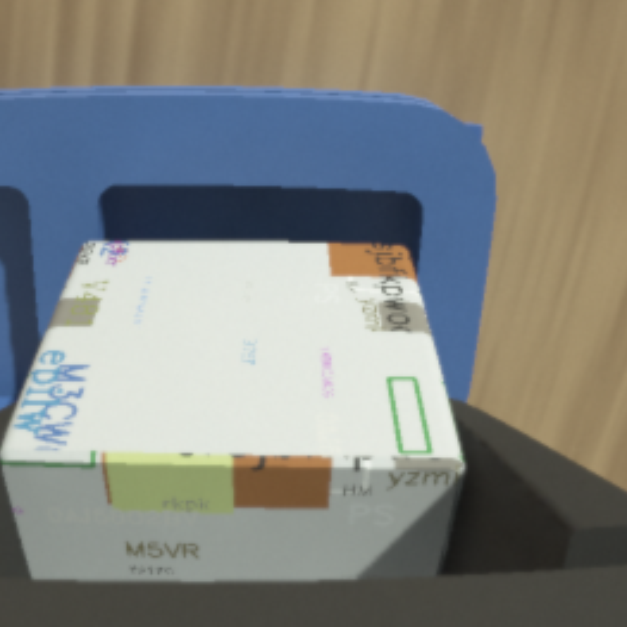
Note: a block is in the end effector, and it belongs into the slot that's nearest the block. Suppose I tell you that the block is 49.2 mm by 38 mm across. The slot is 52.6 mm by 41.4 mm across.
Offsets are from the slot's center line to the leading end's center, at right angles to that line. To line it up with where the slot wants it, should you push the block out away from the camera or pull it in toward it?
Pull in

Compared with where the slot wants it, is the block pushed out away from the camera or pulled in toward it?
Pushed out

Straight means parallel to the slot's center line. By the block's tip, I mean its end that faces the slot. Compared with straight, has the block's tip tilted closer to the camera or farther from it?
Closer to the camera.

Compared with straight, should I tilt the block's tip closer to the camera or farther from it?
Farther from the camera.

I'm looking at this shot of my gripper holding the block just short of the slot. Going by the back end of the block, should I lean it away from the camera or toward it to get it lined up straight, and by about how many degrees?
Toward the camera, 10.1°

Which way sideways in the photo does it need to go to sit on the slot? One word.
right

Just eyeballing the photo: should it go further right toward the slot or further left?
It should go further right.

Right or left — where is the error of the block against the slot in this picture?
Left

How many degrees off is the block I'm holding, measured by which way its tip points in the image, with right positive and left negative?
2.1°

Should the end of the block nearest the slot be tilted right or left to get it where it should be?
left
